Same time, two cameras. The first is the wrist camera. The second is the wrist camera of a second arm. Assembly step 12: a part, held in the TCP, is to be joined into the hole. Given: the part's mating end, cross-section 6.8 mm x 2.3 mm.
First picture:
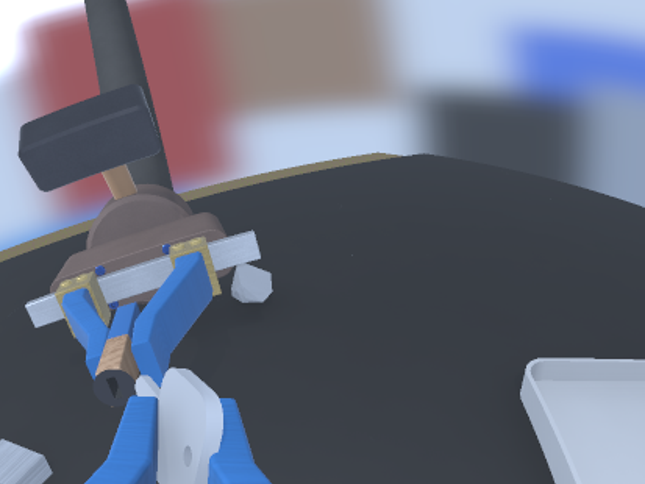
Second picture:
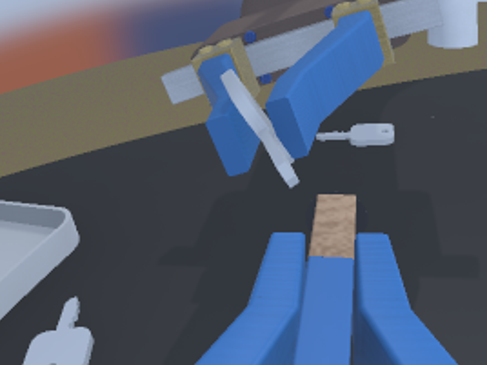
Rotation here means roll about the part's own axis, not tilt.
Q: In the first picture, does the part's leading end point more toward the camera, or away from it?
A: away
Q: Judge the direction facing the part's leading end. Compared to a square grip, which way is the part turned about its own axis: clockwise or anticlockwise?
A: anticlockwise
